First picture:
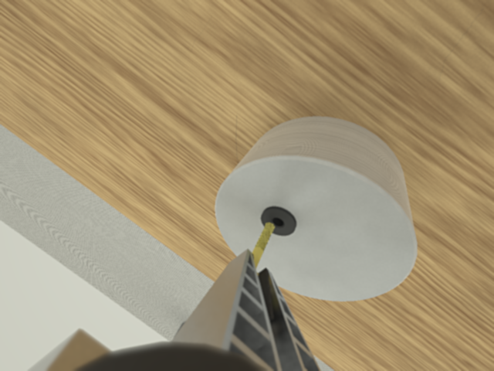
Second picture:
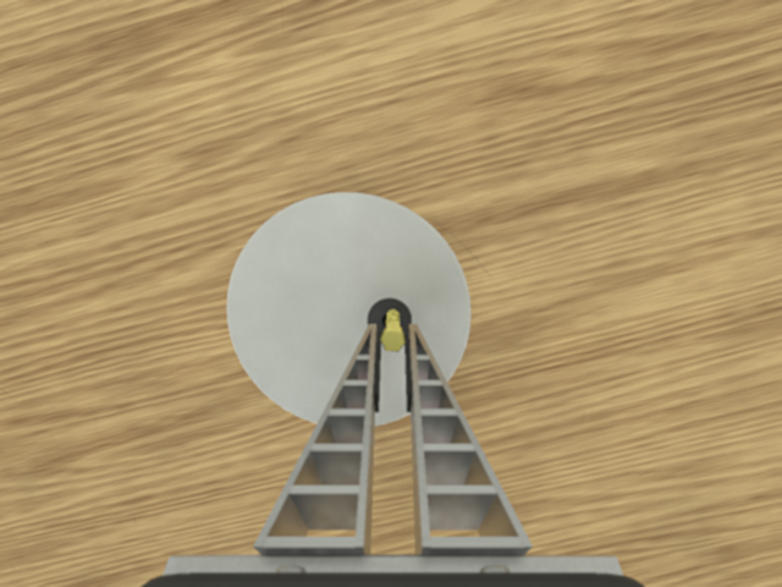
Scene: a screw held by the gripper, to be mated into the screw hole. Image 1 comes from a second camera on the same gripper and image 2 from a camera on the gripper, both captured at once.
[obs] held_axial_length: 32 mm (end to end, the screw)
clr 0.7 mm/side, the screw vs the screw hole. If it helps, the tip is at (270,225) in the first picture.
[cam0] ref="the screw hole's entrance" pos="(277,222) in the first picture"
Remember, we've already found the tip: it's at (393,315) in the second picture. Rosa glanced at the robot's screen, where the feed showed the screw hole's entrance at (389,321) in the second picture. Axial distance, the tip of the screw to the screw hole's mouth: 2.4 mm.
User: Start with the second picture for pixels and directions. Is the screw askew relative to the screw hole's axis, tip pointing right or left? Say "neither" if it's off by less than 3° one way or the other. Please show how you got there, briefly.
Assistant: Tip at (393,315)
30 mm back along its center line: (393,338)
If it were straight, that would be at (393,338)
The difference has a component of 0.0 px right
At about 2.94 px/mm, that's 0.0 / 2.94 = 0.0 mm
Its back end leans asin(0.0 / 30) = 0° that way
Answer: neither
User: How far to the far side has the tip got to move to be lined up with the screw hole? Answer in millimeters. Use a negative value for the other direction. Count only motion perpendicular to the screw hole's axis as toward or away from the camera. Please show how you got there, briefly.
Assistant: The second picture: tip at (393,315), screw hole at (389,321)
The first picture: tip at (270,225), screw hole at (277,222)
Let g be the gap along the axis, d the offset away from the second picture's camera, and s the offset to the right in the second picture
s ≈ 1.4 mm
In the second picture it looks -2.5 mm out along the axis: 0.28 g + 0.96 d - 0.02 s = -2.5
In the first picture it looks 3.1 mm out along the axis: 0.74 g - 0.55 d - 0.38 s = 3.1
Solving: g = 2.5 mm, d = -3.3 mm
Answer: 3.3
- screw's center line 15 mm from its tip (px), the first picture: (260,247)
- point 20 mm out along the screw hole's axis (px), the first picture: (264,252)
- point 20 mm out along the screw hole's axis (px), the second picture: (389,336)
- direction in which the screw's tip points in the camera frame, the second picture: [0.00, -0.20, 0.98]
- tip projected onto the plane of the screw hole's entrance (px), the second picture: (393,313)
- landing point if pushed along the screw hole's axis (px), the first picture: (271,222)
